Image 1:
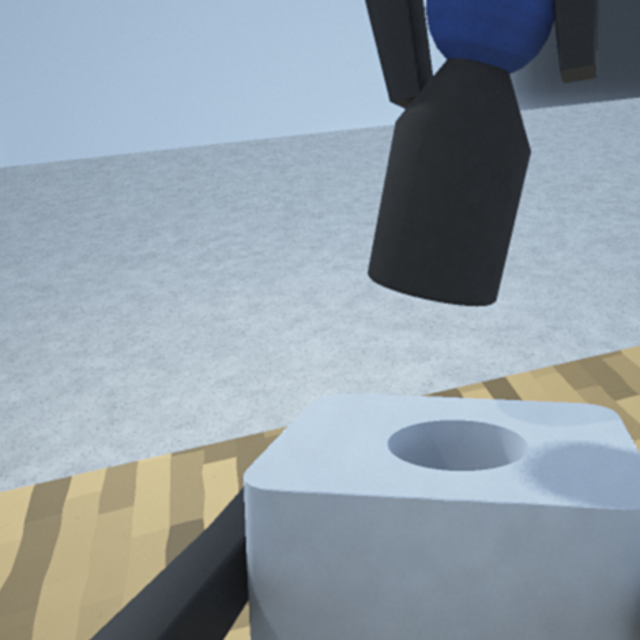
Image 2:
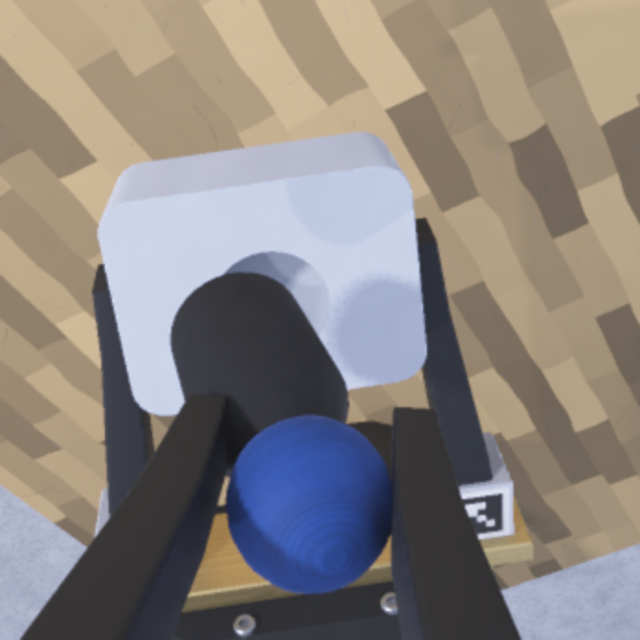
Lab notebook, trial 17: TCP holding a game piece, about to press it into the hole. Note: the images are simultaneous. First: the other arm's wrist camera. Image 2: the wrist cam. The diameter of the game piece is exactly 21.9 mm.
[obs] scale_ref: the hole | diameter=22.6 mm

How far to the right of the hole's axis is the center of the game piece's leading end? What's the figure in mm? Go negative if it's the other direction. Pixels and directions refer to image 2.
-6
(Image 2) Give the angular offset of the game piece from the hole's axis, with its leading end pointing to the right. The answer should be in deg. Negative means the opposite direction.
-11
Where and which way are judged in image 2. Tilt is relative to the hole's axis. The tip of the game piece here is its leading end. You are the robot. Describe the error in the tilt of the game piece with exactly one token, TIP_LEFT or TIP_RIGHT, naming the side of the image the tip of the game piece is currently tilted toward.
TIP_LEFT
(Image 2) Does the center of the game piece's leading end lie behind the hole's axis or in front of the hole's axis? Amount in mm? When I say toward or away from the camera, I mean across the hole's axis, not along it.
In front, 7 mm
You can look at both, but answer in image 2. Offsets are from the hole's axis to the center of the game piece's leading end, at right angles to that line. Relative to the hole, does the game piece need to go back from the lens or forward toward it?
Back from the lens, 7 mm.
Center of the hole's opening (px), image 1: (457, 442)
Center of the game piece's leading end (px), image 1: (431, 288)
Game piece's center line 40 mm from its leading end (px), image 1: (484, 36)
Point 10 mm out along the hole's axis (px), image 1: (459, 383)
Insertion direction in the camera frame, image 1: [-0.02, 0.98, 0.19]
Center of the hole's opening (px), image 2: (271, 306)
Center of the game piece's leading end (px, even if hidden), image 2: (237, 332)
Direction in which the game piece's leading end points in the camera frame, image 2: [-0.25, -0.31, 0.92]
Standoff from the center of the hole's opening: 24 mm
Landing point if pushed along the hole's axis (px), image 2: (236, 274)
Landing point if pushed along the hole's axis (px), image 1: (429, 425)
